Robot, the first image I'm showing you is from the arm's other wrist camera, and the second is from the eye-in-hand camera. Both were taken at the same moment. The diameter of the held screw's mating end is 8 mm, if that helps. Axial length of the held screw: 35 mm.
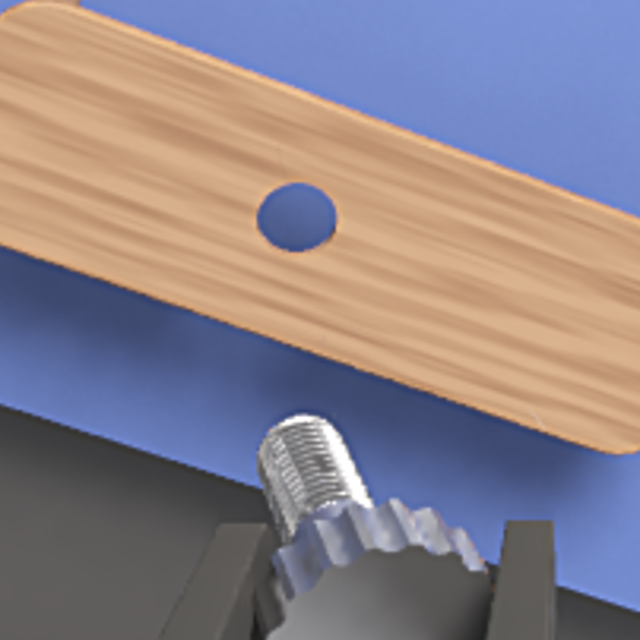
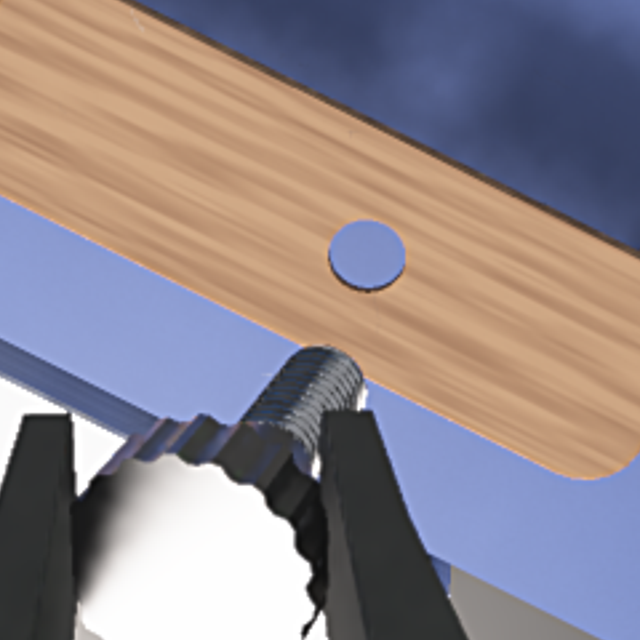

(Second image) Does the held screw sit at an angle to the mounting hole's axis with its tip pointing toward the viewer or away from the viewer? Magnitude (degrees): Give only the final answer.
2° toward
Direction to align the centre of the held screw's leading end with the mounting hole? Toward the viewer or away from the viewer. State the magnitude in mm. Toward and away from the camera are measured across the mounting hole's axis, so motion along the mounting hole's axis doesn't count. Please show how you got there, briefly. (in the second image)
The second image: tip at (324, 384), mounting hole at (366, 256)
The first image: tip at (299, 454), mounting hole at (296, 220)
Let g be the gap along the axis, d the offset away from the second image's camera, and s the offset to the right in the second image
s ≈ -1.2 mm
In the second image it looks 11.7 mm out along the axis: 0.35 g + 0.94 d + 0.01 s = 11.7
In the first image it looks 20.8 mm out along the axis: 0.36 g - 0.93 d - 0.11 s = 20.8
Solving: g = 45.7 mm, d = -4.5 mm
So: 4.5 mm away
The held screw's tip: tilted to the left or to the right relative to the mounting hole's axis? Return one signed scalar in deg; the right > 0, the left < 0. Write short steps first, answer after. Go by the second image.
Tip at (324, 384)
30 mm back along its center line: (207, 544)
If it were straight, that would be at (283, 553)
The difference has a component of 77.1 px to the left
At about 13.78 px/mm, that's 77.1 / 13.78 = 5.6 mm
Its tail end leans asin(5.6 / 30) = 11° that way, so its tip points to the right
So: +11
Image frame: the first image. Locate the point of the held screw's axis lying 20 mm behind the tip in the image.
(346, 564)
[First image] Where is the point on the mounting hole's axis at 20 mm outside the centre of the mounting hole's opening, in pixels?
(295, 292)
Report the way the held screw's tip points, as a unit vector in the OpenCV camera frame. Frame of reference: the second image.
[0.38, -0.35, 0.86]
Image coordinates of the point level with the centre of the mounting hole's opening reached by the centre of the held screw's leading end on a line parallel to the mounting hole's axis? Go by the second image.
(365, 216)
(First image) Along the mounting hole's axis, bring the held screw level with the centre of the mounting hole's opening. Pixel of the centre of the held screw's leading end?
(301, 260)
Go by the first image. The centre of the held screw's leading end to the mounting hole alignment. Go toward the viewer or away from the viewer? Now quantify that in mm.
4.7 mm toward
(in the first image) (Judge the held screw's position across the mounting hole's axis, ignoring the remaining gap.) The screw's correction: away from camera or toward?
Toward the camera.
